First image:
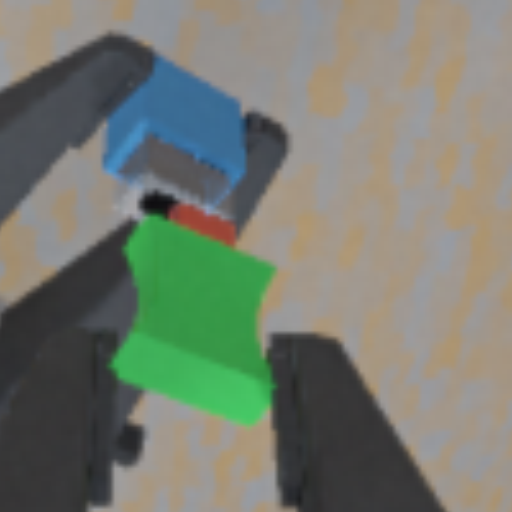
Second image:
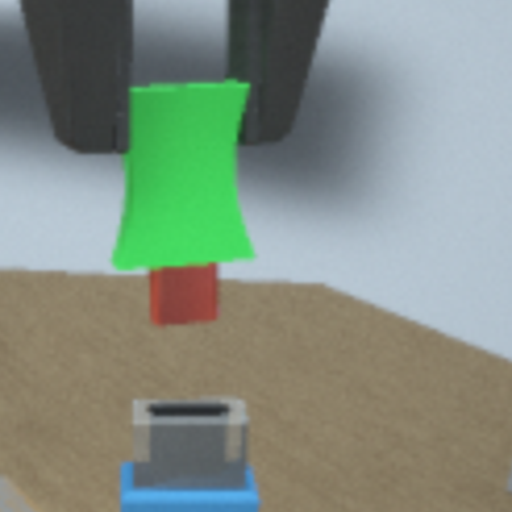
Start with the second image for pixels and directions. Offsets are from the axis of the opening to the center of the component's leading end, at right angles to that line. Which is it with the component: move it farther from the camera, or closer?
Move it closer to the camera, 7 mm.
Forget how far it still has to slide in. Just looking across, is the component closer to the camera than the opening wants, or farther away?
farther away
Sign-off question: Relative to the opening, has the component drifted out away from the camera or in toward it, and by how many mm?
Out away from the camera, 7 mm
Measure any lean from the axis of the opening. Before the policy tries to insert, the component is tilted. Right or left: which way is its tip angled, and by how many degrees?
Right, 3 degrees
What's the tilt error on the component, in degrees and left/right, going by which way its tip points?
3° right
